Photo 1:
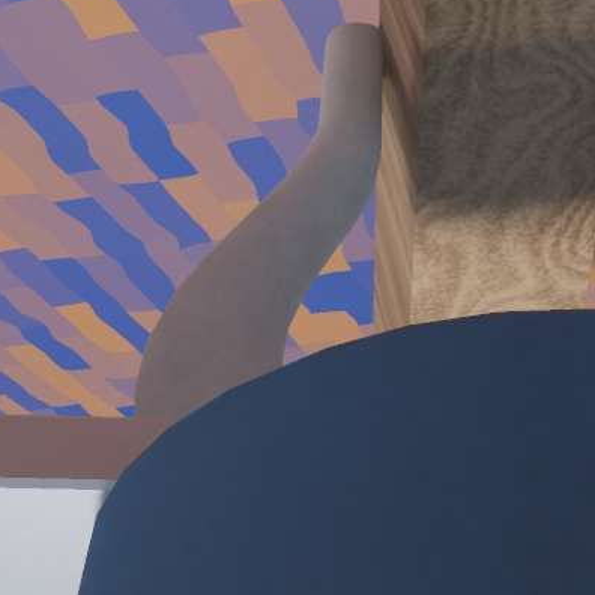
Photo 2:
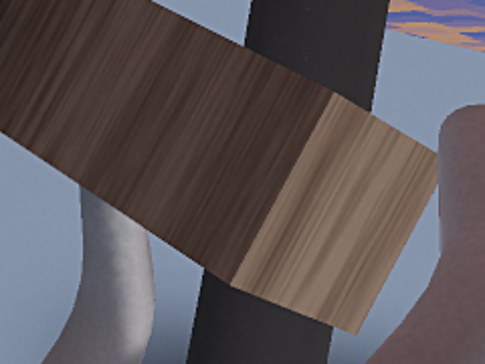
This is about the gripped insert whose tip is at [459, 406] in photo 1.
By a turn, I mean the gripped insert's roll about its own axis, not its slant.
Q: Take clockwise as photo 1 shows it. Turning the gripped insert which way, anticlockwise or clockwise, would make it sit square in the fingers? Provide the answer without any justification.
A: Clockwise
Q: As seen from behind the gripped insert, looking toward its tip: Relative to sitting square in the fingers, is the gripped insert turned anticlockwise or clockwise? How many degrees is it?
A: Anticlockwise, 12°
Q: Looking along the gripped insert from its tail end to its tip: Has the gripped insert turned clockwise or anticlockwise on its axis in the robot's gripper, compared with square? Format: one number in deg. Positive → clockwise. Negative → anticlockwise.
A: -12
